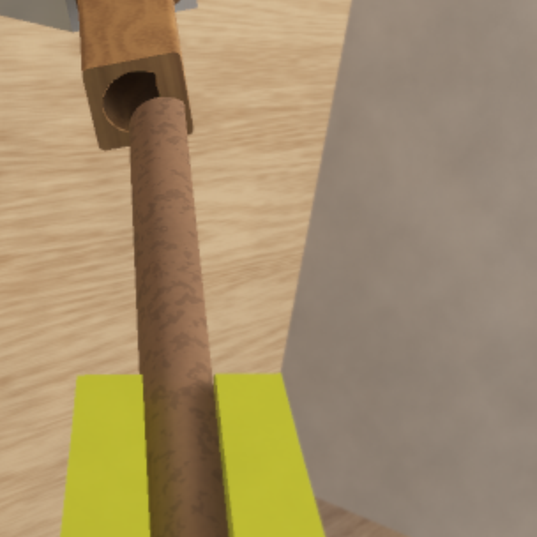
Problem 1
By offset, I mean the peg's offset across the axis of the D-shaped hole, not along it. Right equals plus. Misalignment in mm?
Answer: 3.0 mm
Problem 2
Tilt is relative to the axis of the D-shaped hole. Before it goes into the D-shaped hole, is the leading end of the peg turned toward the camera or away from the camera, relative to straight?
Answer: away
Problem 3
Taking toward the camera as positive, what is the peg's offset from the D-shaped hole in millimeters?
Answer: -2.0 mm
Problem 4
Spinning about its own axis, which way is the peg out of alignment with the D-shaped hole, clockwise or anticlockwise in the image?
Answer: It's out clockwise.
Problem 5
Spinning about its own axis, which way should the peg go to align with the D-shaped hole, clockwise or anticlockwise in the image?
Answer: It should go anticlockwise.
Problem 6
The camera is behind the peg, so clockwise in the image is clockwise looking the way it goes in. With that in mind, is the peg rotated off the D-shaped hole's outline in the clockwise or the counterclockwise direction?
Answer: It's rotated off in the clockwise direction.
